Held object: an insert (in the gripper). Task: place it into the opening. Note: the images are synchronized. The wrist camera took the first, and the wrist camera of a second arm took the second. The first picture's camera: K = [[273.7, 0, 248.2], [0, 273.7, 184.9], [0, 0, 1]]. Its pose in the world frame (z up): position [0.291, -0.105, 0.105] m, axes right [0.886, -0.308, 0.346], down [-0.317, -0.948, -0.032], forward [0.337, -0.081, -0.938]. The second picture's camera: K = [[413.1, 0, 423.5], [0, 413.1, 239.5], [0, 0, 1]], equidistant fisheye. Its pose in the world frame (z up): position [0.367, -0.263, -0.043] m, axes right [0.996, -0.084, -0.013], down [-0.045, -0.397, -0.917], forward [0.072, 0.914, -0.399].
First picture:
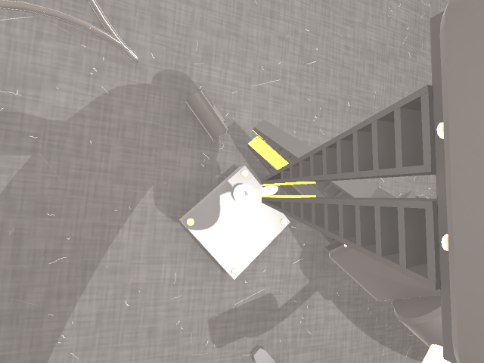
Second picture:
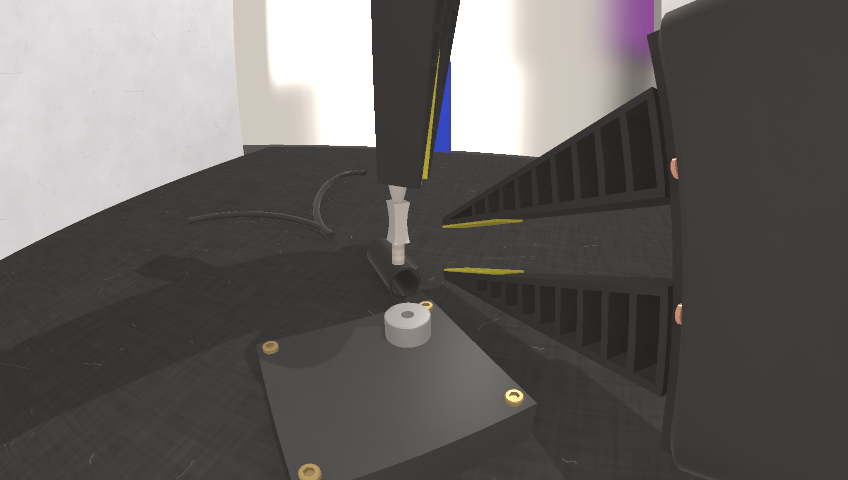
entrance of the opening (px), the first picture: [245, 193]
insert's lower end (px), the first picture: [251, 195]
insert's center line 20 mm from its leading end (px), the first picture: [261, 192]
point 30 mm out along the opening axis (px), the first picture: [257, 193]
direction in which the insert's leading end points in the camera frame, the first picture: [-0.35, 0.13, 0.93]
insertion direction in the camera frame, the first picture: [-0.35, 0.03, 0.94]
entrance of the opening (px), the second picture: [407, 314]
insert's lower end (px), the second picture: [398, 263]
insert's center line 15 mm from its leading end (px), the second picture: [397, 222]
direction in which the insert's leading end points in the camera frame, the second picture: [-0.01, 0.95, 0.31]
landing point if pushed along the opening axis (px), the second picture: [400, 315]
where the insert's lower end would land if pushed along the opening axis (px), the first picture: [243, 195]

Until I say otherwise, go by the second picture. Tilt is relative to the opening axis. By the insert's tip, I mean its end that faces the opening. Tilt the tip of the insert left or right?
Right

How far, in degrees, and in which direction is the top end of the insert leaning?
2° to the right

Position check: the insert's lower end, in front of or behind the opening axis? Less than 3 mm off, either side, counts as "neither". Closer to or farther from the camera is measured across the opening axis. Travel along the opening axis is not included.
neither

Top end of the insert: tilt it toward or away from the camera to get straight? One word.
toward

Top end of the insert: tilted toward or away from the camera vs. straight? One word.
away

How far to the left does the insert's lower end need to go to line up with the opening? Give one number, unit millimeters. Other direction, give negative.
-2.6

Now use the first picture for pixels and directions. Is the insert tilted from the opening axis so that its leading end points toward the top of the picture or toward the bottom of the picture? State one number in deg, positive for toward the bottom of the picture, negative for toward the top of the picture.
6

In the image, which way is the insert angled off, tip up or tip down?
Tip down
